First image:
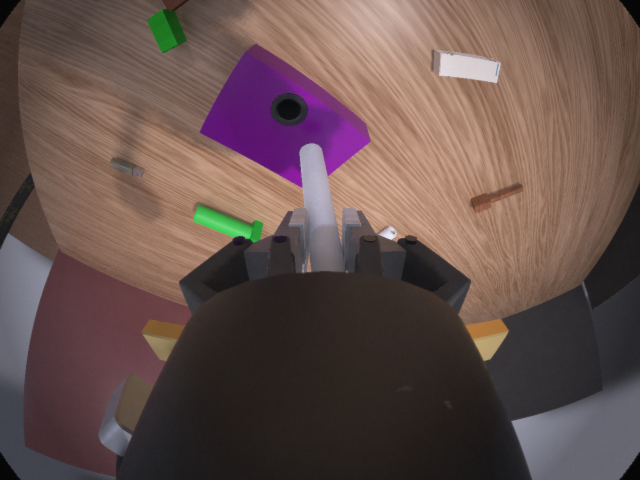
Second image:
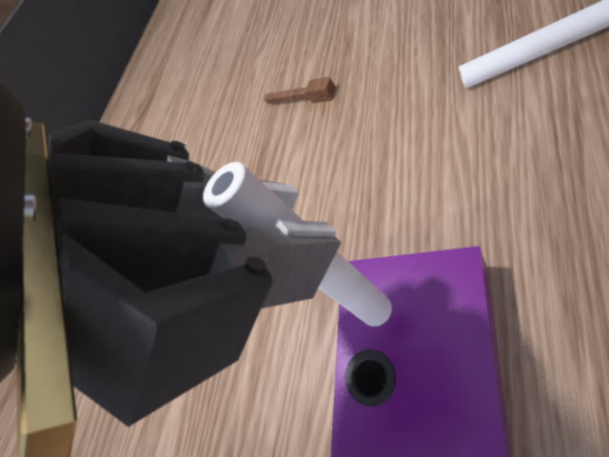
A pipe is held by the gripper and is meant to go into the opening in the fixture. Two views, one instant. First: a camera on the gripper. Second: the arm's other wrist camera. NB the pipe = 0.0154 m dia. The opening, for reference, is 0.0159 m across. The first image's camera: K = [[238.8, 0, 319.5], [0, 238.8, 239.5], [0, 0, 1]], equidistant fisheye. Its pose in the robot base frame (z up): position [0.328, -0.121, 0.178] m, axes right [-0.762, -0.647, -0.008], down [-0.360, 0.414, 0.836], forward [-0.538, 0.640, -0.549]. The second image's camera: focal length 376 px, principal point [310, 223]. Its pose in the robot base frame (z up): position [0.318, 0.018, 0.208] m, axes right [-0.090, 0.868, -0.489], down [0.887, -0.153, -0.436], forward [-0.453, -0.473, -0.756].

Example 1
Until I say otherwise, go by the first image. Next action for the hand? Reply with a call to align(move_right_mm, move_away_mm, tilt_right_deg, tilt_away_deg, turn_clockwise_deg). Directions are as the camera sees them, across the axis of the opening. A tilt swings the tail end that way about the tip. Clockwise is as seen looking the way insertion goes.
align(-18.7, -21.7, -7, 1, 0)
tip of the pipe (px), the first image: [310, 152]
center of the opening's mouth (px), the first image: [288, 110]
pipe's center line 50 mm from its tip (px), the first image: [319, 208]
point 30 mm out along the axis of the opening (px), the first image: [283, 133]
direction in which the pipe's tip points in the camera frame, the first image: [-0.11, -0.83, 0.54]
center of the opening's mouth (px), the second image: [368, 376]
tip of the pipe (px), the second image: [375, 309]
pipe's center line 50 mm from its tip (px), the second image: [318, 262]
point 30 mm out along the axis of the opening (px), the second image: [341, 367]
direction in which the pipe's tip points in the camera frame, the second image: [0.54, 0.50, 0.67]
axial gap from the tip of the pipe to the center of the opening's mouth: 16 mm
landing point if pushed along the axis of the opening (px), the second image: [387, 318]
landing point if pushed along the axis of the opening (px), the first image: [311, 140]

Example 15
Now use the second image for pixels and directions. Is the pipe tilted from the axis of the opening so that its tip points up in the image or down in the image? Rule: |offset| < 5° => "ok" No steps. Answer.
ok

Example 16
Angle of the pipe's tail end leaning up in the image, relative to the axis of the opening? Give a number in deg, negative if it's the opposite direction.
2.9
